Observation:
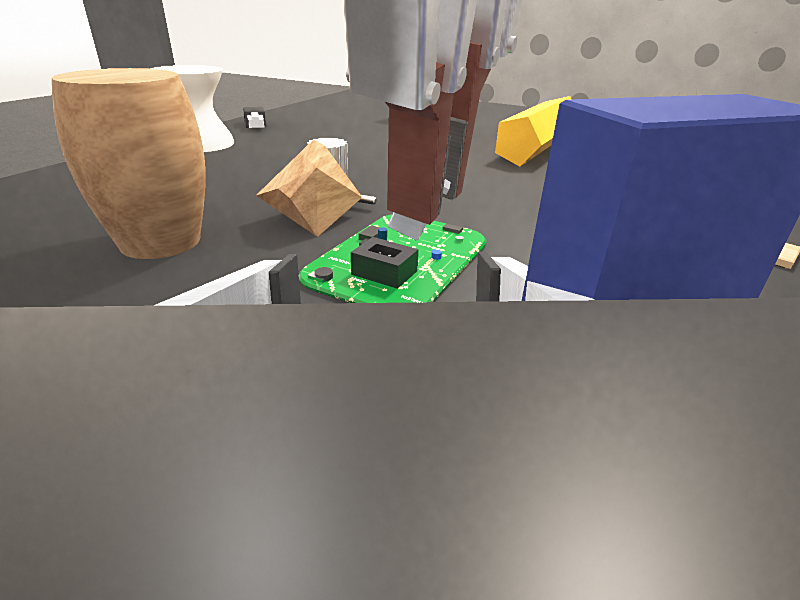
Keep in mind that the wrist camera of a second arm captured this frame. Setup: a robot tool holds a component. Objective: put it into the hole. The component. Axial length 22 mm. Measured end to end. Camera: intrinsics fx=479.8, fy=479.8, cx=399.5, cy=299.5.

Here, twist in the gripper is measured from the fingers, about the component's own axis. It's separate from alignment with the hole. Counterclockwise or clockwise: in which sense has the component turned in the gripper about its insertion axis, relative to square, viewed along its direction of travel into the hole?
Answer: Counterclockwise
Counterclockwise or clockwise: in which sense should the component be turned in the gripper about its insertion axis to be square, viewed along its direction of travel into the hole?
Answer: Clockwise
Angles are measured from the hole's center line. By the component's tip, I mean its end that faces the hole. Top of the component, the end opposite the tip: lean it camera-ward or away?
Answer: Away
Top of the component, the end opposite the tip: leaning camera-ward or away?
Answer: Camera-ward
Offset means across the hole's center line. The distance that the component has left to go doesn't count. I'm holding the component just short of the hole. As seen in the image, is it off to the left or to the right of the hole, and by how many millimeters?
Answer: To the right, 6.7 mm
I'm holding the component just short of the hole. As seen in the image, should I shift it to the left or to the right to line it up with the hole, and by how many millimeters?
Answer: To the left, 6.7 mm
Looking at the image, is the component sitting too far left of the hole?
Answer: No
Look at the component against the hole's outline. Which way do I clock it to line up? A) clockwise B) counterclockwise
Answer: A
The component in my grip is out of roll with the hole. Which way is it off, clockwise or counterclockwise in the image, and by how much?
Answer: Counterclockwise, by 20°.
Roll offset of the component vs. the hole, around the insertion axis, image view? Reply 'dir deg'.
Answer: ccw 20
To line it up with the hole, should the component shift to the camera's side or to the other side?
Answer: the other side
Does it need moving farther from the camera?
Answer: Yes.
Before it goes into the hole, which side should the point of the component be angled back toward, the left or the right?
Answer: It should be angled back toward the right.
